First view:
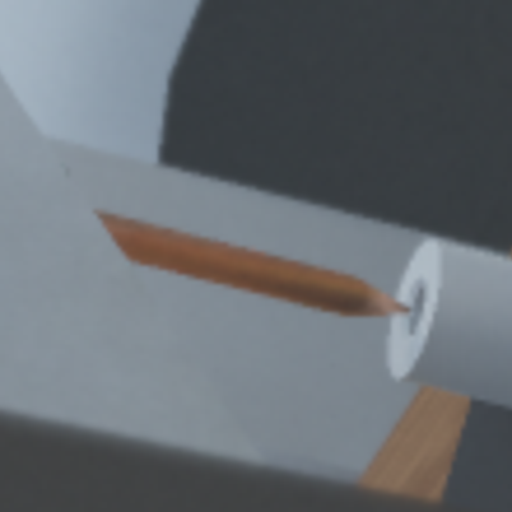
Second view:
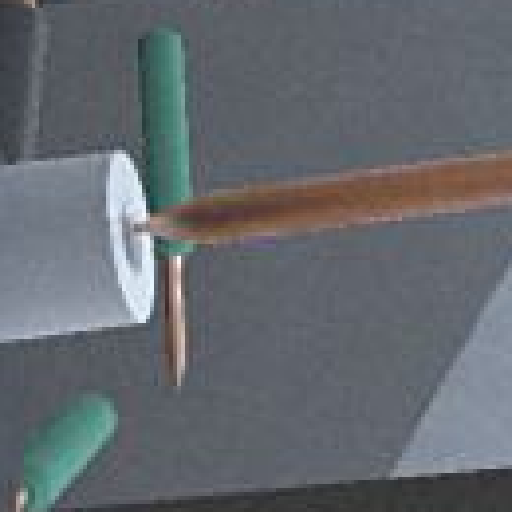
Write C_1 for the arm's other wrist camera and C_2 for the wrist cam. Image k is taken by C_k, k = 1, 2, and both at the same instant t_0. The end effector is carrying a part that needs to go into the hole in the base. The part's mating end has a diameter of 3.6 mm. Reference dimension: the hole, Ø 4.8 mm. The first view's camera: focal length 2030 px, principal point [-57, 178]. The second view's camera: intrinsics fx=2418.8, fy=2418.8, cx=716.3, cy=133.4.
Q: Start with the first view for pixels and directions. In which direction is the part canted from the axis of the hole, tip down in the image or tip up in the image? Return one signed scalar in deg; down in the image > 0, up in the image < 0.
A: 0.1
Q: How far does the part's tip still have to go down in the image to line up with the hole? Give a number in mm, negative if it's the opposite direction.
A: 0
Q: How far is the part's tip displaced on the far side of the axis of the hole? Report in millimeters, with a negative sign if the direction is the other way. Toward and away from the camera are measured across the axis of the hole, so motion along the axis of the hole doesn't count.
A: 0
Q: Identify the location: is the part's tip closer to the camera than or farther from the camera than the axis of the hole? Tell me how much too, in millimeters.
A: 0 mm
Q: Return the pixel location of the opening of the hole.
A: [413, 308]
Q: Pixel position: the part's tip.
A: [410, 311]
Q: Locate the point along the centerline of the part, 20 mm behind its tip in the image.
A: [185, 253]
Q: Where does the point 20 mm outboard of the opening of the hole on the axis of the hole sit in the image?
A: [188, 251]
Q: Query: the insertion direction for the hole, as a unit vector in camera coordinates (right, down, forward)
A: [0.97, 0.25, 0.03]
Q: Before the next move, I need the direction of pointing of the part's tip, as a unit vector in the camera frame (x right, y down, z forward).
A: [0.97, 0.25, 0.03]
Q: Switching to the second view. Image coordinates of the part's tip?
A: [132, 229]
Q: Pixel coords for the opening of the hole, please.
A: [131, 236]
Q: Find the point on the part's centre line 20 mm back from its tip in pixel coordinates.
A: [412, 190]
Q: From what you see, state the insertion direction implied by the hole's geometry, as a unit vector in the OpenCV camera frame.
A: [-0.99, 0.13, -0.02]
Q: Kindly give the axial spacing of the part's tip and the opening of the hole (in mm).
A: 0 mm
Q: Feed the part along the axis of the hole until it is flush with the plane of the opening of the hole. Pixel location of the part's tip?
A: [130, 229]
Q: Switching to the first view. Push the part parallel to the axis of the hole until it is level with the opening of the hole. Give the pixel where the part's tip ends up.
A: [411, 312]
